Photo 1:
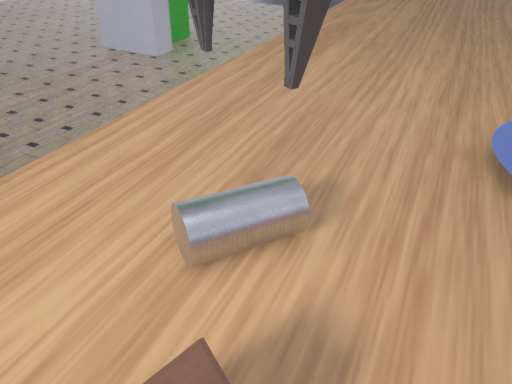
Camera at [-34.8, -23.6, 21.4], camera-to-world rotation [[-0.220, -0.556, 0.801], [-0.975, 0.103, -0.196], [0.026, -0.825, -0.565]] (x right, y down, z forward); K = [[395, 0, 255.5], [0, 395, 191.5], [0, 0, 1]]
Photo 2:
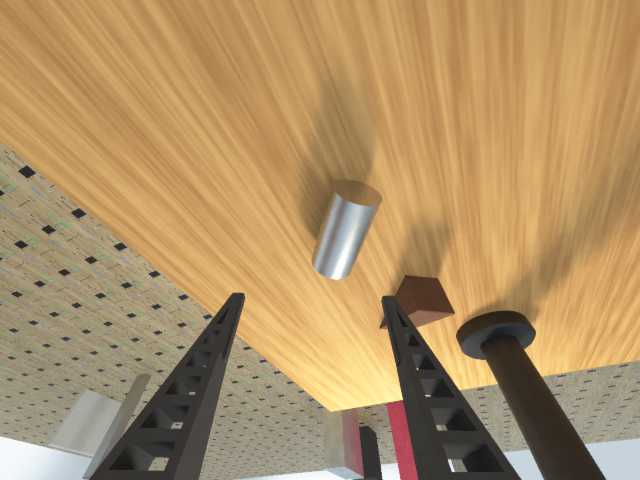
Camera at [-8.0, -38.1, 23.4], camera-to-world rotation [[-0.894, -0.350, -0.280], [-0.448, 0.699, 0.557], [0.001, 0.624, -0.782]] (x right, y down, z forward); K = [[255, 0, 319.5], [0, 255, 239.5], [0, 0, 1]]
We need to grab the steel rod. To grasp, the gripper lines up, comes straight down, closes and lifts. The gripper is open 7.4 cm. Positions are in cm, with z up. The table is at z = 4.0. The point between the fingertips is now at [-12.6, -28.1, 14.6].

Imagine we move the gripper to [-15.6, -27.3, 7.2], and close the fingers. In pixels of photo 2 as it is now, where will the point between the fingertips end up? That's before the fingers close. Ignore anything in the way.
[344, 240]

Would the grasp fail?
Yes.
